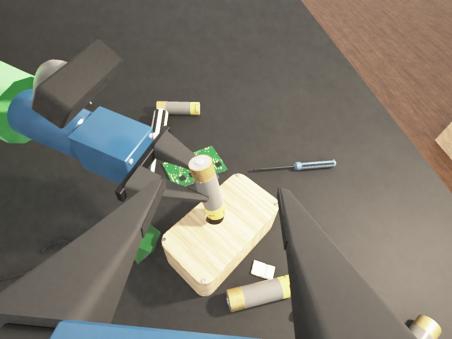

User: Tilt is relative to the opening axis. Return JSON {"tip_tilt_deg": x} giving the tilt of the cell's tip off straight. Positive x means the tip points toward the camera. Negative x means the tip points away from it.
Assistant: {"tip_tilt_deg": 9.6}

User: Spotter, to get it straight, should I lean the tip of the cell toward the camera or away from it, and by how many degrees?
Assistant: Away from the camera, 9.6°

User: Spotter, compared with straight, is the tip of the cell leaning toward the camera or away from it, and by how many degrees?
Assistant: Toward the camera, 9.6°

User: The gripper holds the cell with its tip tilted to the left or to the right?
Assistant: The tip is tilted to the right.

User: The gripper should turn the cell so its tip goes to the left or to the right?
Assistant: So the tip goes to the left.

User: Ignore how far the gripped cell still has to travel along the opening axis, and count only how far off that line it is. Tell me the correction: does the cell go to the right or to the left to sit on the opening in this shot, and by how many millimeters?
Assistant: To the left, 2.1 millimeters

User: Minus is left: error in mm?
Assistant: 2.1 mm

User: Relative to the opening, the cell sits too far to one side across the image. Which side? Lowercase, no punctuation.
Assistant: right
